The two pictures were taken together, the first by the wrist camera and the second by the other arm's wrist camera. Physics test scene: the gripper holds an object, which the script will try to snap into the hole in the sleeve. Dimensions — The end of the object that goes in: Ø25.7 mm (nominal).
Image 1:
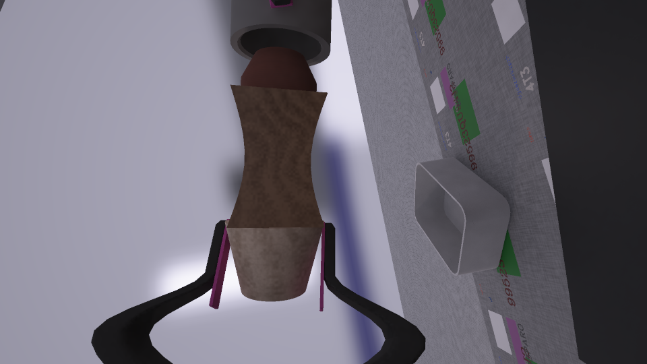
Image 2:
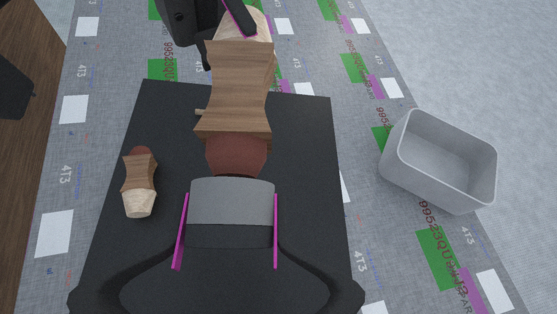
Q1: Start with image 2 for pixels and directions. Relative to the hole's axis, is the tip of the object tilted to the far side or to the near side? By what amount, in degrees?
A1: 0 deg

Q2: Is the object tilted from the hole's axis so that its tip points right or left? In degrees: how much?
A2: 0 deg

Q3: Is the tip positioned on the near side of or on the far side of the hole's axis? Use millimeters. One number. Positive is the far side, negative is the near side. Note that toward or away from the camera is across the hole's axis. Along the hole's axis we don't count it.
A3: -0.4

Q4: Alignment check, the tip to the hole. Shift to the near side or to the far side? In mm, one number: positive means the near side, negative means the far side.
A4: -0.4

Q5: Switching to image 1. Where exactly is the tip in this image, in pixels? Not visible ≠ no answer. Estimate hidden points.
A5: (280, 58)

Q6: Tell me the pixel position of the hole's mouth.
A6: (281, 49)

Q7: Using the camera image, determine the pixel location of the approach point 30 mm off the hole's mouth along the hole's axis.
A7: (279, 136)

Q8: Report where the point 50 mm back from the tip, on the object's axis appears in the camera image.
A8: (276, 203)

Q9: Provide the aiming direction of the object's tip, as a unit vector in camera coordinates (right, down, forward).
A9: [0.02, -1.00, 0.00]

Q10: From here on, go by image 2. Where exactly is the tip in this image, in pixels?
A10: (235, 177)

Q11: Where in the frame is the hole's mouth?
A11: (234, 184)

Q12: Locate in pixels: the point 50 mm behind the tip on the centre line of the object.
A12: (241, 73)

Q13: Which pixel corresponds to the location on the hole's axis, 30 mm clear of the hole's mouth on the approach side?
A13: (238, 118)

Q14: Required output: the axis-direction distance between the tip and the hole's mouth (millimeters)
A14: 2.9 mm

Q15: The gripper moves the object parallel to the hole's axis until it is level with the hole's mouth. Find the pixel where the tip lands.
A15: (234, 184)

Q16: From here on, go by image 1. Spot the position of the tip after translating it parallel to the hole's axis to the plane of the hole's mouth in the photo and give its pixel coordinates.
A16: (280, 49)
